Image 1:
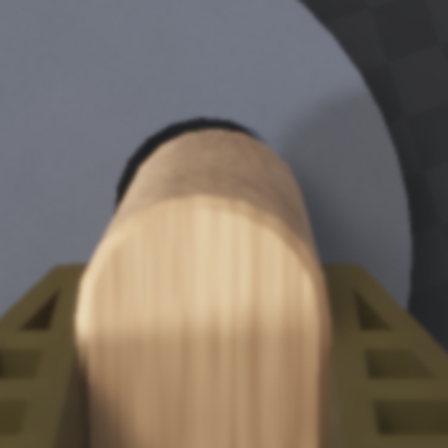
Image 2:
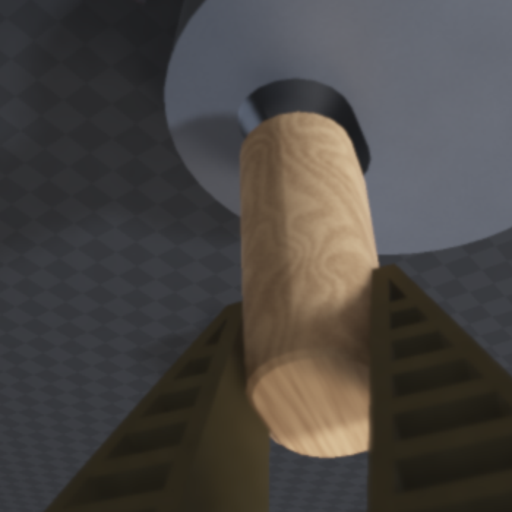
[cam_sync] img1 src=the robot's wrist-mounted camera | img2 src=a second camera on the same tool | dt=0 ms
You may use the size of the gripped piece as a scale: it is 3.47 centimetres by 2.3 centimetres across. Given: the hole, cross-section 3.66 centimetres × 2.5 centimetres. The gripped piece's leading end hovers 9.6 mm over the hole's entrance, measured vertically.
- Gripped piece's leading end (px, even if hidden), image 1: (215, 261)
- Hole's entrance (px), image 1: (208, 251)
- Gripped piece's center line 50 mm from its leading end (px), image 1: (205, 362)
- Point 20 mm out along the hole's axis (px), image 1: (223, 272)
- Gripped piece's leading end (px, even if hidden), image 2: (304, 172)
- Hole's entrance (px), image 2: (305, 140)
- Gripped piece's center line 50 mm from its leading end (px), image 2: (323, 369)
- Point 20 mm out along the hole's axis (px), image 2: (302, 210)
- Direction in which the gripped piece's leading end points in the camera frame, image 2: [-0.10, -0.82, 0.57]
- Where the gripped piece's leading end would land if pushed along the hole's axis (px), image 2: (305, 140)
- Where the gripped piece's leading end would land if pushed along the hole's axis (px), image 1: (208, 252)
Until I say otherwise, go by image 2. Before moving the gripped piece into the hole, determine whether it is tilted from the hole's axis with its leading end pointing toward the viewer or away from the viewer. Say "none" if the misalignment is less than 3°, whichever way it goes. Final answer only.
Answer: Away
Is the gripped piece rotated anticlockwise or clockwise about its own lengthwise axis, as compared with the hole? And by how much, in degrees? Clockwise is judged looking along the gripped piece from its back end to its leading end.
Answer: Clockwise, 3°
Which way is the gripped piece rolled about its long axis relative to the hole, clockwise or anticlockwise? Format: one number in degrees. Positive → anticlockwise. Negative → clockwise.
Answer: -3
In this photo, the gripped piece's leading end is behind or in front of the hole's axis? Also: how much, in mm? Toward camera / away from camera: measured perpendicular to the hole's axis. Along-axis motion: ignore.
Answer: 0.0 mm
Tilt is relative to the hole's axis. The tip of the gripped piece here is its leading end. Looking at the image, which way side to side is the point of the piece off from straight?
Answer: Left
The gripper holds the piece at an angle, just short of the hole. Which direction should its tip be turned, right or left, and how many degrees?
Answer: Right, 5 degrees
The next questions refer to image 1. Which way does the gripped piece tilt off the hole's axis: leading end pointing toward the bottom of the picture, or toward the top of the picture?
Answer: Up
